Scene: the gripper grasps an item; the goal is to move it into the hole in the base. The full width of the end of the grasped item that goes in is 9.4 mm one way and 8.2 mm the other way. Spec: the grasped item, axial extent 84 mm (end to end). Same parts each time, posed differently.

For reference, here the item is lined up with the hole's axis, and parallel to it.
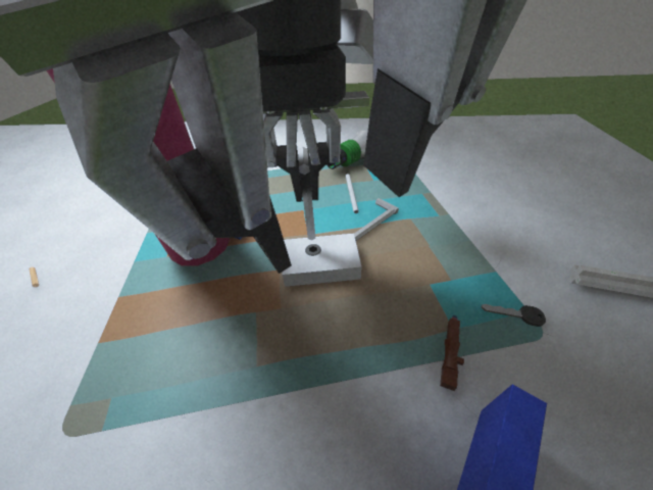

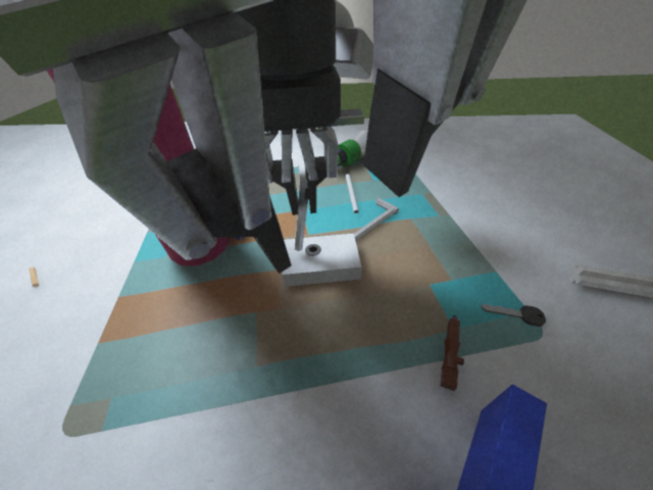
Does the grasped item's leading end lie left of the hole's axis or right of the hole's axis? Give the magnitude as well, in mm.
left, 15 mm
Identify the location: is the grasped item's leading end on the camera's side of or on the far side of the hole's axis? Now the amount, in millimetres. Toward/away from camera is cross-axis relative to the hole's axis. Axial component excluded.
camera's side, 4 mm
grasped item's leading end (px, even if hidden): x=298, y=248
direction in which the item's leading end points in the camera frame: [-0.14, 0.72, 0.68]
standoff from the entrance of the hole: 7 mm

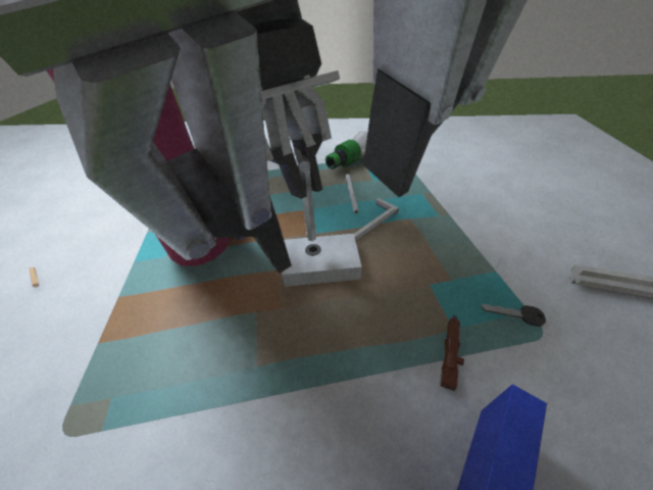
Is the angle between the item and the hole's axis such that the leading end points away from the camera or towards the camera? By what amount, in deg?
away, 2°
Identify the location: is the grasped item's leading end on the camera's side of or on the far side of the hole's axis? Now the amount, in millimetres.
camera's side, 13 mm
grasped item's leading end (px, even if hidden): x=311, y=238
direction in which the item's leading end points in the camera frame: [0.04, 0.69, 0.72]
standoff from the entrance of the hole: 27 mm

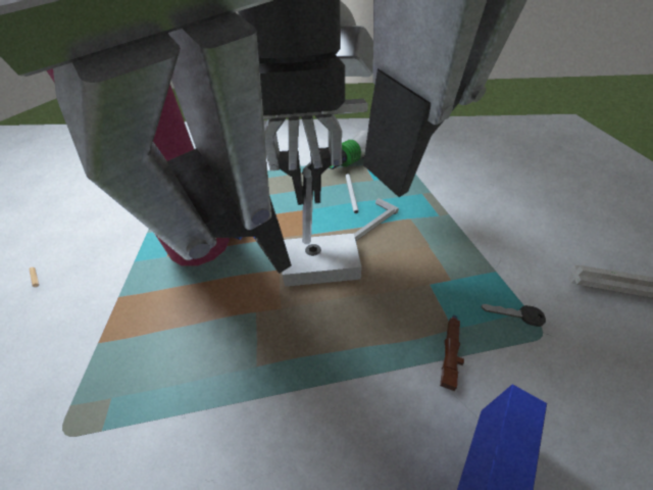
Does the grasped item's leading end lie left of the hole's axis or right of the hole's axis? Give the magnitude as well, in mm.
left, 6 mm
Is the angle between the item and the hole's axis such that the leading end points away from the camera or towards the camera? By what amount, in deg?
towards, 3°
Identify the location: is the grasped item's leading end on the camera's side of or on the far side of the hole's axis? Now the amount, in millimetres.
far side, 1 mm
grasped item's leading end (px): x=306, y=242
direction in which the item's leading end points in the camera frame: [-0.07, 0.76, 0.64]
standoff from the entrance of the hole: 10 mm

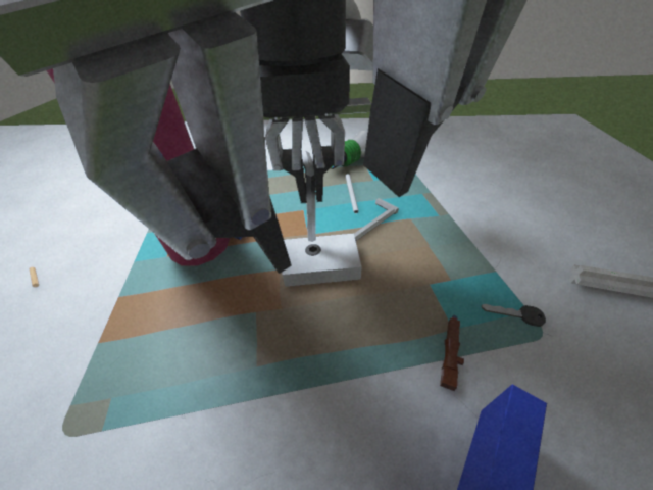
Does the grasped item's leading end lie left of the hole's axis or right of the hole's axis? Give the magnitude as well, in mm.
0 mm
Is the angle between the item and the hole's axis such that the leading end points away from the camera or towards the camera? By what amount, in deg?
towards, 2°
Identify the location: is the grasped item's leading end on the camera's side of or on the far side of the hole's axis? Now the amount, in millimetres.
far side, 4 mm
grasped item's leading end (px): x=311, y=239
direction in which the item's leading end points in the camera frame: [-0.02, 0.75, 0.66]
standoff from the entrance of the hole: 11 mm

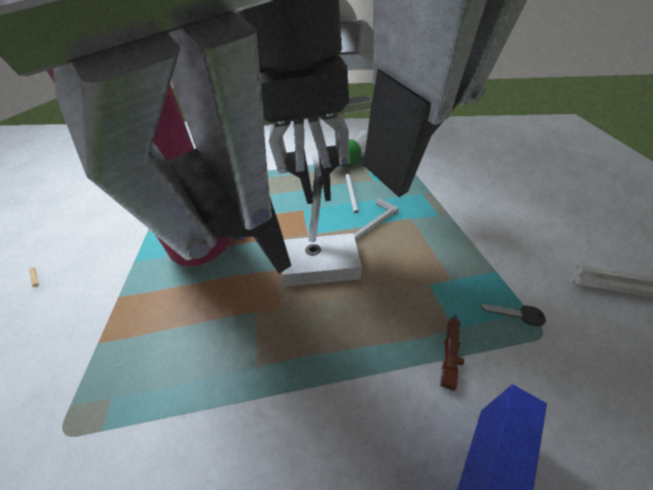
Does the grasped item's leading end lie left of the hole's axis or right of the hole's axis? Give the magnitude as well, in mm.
0 mm
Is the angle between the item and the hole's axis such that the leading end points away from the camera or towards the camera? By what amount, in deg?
towards, 4°
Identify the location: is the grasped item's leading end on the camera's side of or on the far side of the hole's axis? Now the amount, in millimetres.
far side, 5 mm
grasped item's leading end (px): x=312, y=240
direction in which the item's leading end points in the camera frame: [-0.11, 0.77, 0.62]
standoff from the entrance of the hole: 8 mm
